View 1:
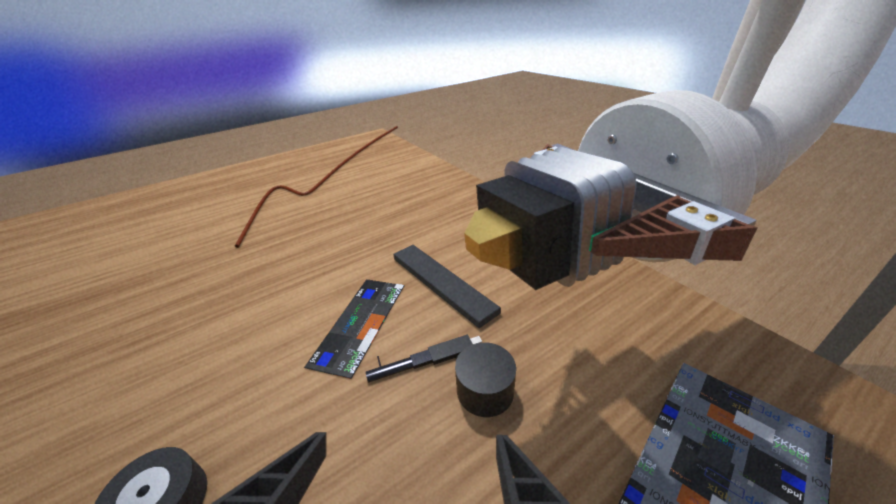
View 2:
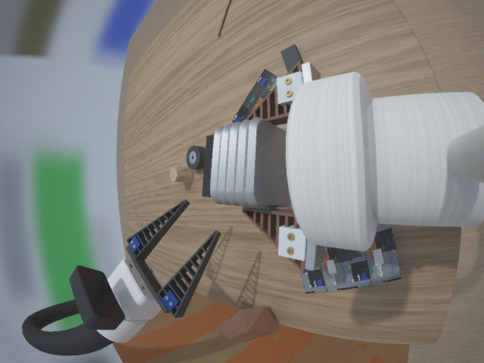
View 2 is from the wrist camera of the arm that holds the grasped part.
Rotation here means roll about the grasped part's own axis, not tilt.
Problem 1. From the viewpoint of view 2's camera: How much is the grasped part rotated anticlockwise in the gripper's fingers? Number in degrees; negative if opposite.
-5
